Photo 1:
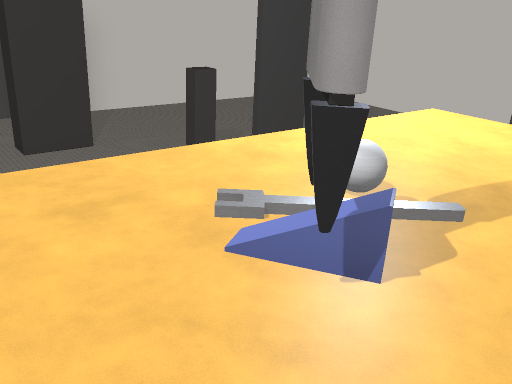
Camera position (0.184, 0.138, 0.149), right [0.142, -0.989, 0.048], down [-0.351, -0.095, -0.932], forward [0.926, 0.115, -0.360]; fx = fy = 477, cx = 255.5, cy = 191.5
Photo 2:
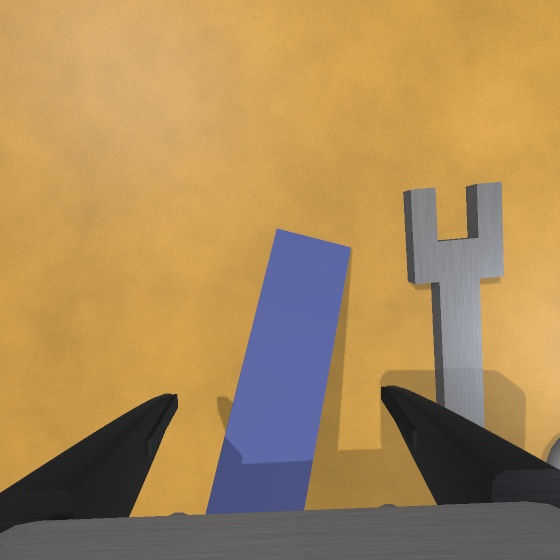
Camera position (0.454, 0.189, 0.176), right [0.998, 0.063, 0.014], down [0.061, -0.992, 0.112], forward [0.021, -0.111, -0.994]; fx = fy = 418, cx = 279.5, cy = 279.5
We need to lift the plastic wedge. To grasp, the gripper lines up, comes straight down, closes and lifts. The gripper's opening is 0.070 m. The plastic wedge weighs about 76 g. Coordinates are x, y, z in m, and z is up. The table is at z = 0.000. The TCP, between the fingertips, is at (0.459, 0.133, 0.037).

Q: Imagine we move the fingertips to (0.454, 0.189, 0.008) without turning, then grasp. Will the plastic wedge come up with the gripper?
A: No.
